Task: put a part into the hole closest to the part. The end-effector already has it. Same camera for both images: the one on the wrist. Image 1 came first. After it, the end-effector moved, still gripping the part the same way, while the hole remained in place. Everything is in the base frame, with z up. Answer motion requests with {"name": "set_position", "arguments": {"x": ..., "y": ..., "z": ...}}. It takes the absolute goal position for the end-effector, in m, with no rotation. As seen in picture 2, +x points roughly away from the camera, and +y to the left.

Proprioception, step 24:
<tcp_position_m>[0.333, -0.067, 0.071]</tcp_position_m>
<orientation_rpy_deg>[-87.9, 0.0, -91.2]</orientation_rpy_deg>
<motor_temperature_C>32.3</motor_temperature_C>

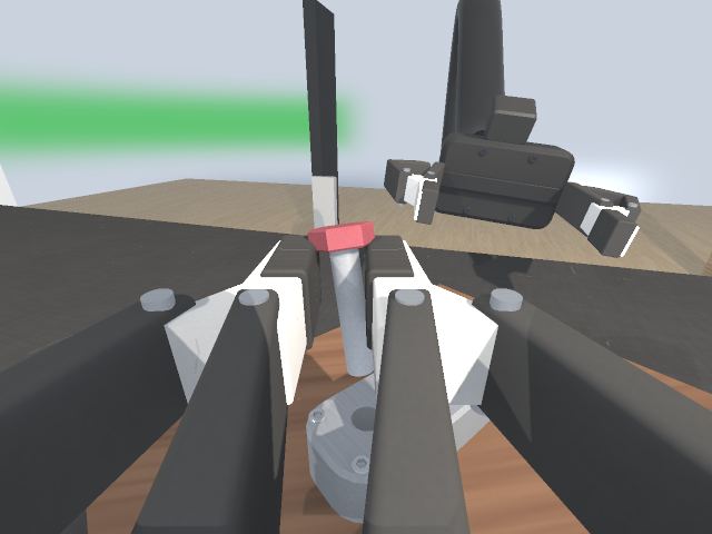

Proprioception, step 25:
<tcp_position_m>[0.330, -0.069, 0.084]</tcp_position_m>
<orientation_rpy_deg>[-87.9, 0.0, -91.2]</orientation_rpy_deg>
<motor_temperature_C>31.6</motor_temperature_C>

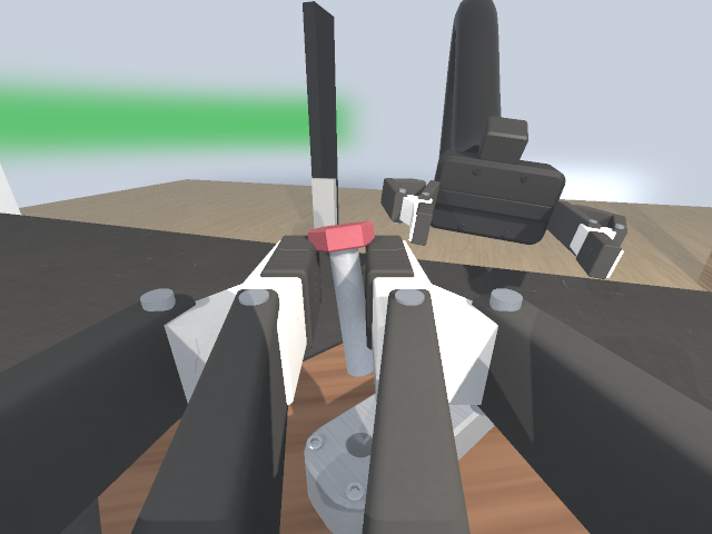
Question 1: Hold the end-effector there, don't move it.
{"name": "set_position", "arguments": {"x": 0.330, "y": -0.069, "z": 0.084}}
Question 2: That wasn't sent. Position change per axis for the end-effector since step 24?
[-0.003, -0.002, 0.013]
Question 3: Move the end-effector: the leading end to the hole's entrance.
{"name": "set_position", "arguments": {"x": 0.333, "y": -0.069, "z": 0.053}}
